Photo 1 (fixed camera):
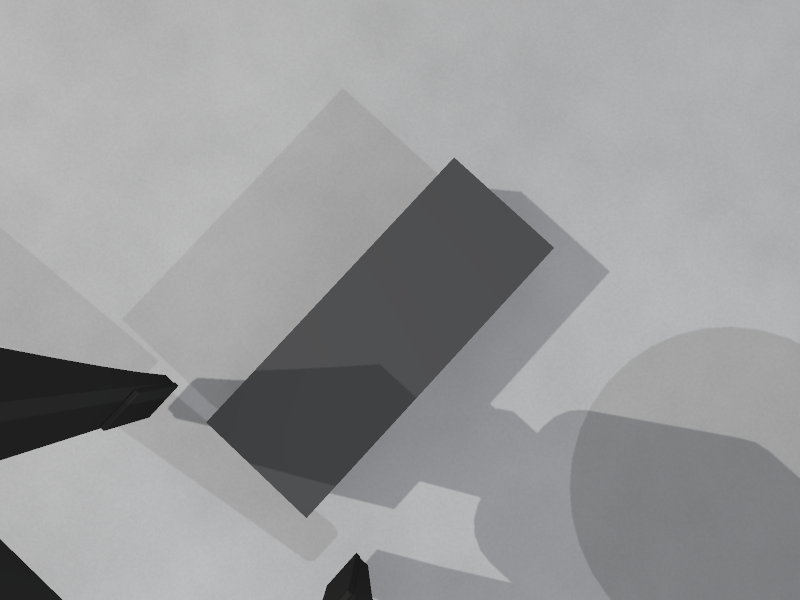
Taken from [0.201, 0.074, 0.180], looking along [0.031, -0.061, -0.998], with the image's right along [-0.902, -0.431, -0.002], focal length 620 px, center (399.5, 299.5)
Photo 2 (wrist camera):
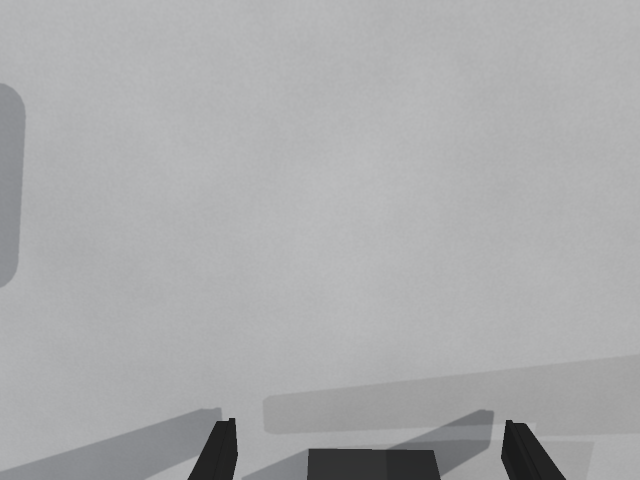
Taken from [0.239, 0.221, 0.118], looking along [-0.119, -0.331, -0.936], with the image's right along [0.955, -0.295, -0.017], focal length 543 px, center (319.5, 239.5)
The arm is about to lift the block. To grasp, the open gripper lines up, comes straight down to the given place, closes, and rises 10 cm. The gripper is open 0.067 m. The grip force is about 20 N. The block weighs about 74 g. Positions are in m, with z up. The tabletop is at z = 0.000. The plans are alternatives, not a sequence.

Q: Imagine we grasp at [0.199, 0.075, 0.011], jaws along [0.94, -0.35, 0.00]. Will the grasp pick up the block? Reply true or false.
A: true

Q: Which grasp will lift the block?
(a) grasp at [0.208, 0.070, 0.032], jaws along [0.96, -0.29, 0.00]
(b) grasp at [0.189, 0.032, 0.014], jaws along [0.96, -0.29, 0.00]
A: (b)

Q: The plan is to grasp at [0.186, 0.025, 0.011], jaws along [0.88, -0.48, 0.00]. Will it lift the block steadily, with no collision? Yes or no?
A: No

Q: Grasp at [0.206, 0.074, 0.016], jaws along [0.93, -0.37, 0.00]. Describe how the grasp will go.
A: It's held firmly, and lifts cleanly.

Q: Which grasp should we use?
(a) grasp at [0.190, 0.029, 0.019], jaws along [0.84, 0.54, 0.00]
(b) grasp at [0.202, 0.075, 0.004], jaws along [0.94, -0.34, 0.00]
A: (b)

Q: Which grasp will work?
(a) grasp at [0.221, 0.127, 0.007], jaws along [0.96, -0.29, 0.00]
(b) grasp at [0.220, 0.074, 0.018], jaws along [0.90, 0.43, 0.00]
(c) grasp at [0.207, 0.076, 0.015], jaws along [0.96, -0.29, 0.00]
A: (c)

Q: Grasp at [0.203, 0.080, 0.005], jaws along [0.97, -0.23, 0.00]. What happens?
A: It's held firmly, and lifts cleanly.
